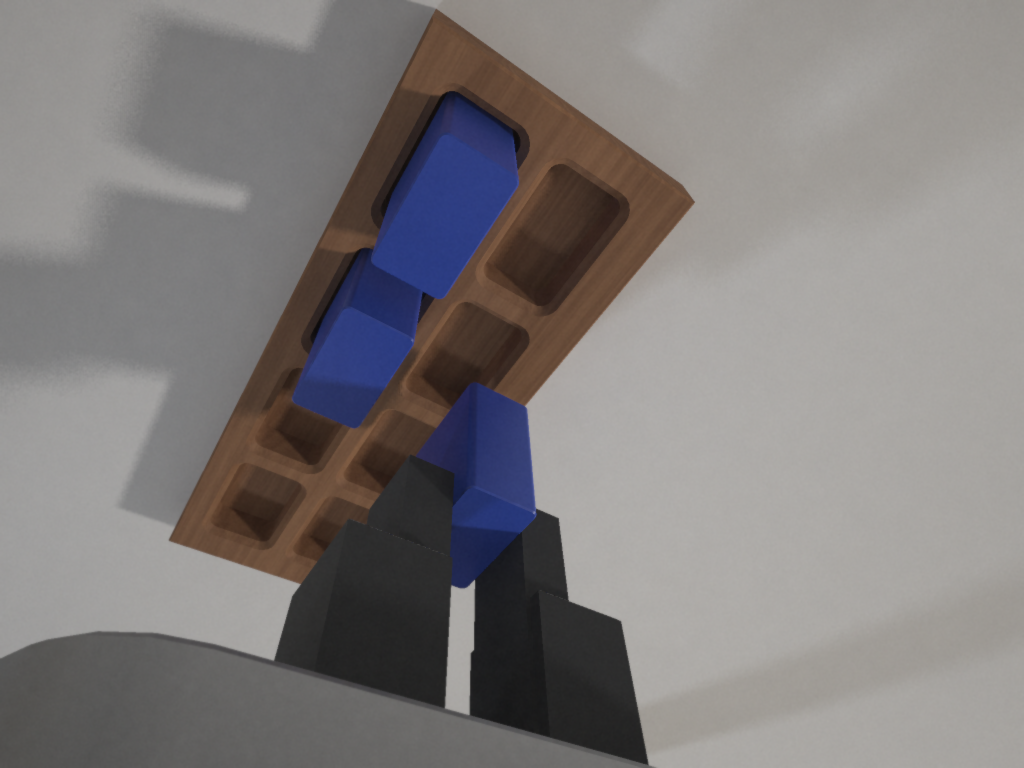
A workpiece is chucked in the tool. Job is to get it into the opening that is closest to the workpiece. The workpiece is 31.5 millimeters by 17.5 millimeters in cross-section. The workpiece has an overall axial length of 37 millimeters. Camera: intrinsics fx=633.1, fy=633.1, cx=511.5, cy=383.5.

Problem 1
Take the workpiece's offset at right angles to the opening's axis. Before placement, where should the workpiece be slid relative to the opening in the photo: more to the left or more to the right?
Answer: It should be slid more to the left.
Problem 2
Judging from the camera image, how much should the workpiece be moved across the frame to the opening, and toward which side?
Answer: 3 mm toward the left
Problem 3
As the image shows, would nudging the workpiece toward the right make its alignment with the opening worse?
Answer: Yes
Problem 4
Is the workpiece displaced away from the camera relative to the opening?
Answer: Yes
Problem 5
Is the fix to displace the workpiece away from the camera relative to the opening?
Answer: No
